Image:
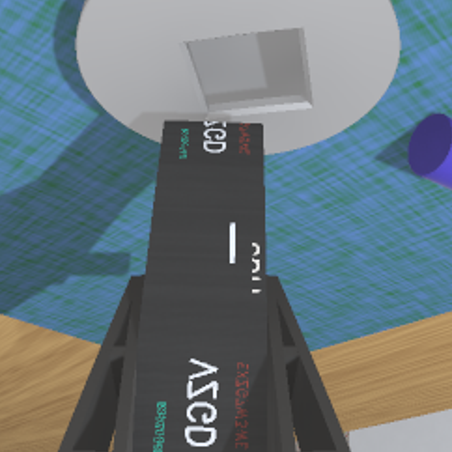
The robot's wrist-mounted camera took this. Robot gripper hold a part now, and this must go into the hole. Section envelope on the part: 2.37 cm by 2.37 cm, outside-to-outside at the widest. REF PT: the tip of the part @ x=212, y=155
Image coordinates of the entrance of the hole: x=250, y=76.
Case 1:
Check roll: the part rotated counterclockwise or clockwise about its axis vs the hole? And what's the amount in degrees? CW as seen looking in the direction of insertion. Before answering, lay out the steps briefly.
Across its tip, its midline runs from x=168, y=154 to x=257, y=157
Matched to the hole, that would run from x=169, y=160 to x=257, y=150
So it's rolled about 12° clockwise
Answer: Clockwise, 12°
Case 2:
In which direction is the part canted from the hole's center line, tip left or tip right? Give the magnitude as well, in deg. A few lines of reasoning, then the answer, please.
Tip at x=212, y=155
50 mm back along its center line: x=204, y=326
If it were straight, that would be at x=210, y=342
The difference has a component of 4.5 px left
At about 4.71 px/mm, that's 4.5 / 4.71 = 1.0 mm
Its tail end leans asin(1.0 / 50) = 1° that way, so its tip points right
Answer: Right, 1°
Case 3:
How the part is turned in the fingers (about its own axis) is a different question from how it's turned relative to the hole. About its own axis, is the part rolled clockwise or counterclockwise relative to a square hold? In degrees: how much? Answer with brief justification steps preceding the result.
Across its tip, its midline runs from x=168, y=154 to x=257, y=157
Square in the fingers, that would run from x=168, y=154 to x=257, y=157
So it's rolled about 0°
Answer: 0°
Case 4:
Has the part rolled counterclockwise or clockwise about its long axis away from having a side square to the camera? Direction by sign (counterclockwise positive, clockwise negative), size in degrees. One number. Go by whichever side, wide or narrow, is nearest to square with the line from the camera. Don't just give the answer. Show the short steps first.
Across its tip, its midline runs from x=168, y=154 to x=257, y=157
Square to the camera, that would run from x=168, y=153 to x=257, y=157
So it's rolled about 1° counterclockwise
Answer: 1
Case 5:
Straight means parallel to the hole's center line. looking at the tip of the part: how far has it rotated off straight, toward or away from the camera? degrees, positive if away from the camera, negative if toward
+9°
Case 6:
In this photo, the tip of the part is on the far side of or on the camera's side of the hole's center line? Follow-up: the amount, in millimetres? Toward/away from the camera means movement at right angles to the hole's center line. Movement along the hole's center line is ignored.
Far side, 14.6 mm
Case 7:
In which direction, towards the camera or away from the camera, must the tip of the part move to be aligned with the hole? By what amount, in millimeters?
Towards, 14.6 mm
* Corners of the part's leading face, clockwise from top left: x=166, y=120, x=261, y=123, x=254, y=187, x=169, y=184
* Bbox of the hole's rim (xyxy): [185, 31, 308, 116]
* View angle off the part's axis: 44°
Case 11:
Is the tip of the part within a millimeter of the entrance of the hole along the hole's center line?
No
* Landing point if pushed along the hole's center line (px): x=213, y=114
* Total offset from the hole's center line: 17.4 mm
